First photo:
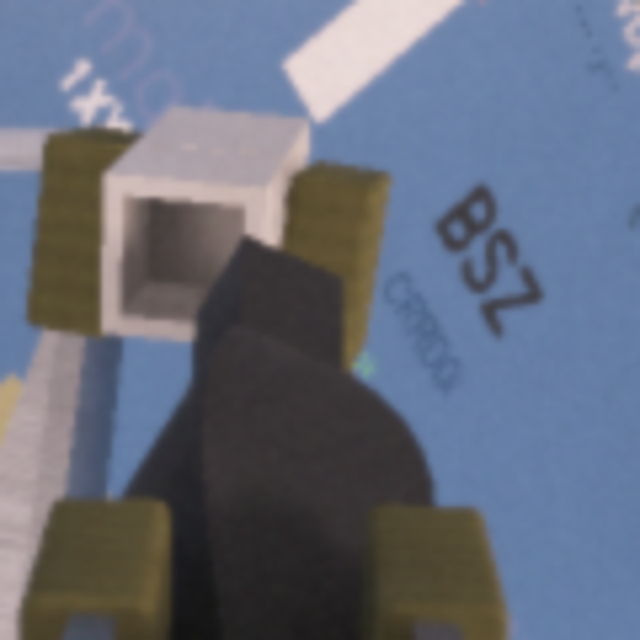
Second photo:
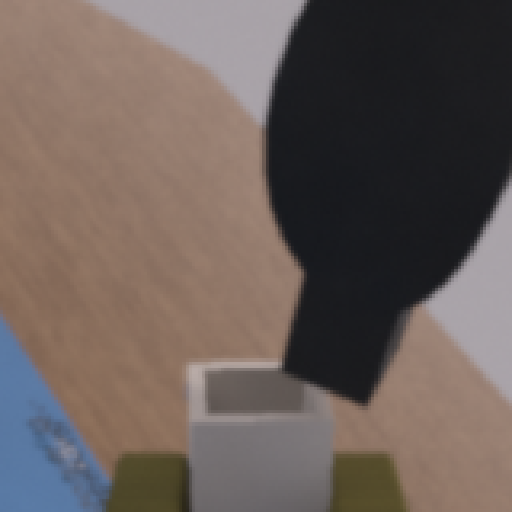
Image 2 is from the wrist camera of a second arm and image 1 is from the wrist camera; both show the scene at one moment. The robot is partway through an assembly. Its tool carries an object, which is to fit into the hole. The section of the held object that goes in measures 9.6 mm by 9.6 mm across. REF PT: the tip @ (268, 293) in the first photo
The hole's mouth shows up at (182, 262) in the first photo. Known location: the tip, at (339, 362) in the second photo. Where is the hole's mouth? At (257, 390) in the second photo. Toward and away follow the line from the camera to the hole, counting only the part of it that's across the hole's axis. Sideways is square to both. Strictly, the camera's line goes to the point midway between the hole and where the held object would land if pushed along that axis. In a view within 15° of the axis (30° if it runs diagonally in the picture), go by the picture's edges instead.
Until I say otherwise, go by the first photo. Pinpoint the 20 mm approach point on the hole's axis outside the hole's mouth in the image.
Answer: (139, 322)
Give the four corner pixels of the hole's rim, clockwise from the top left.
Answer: (123, 195), (246, 206), (239, 327), (119, 316)
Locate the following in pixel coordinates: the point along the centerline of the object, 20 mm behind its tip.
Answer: (264, 443)
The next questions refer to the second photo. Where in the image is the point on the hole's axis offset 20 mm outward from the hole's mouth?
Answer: (259, 198)
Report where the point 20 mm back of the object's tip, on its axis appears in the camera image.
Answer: (387, 203)
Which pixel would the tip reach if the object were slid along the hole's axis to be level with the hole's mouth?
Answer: (337, 393)
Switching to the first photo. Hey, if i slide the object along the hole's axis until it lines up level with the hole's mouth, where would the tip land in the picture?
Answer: (273, 283)
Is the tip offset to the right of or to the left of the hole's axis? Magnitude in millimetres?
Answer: 7.9 mm right
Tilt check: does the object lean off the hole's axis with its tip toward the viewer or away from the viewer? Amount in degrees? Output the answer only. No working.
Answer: 16° toward
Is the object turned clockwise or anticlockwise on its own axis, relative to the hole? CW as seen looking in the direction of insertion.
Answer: Clockwise
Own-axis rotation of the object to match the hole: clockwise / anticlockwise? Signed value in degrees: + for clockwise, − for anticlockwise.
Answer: -26
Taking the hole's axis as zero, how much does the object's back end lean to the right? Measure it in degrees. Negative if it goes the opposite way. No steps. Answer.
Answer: 16
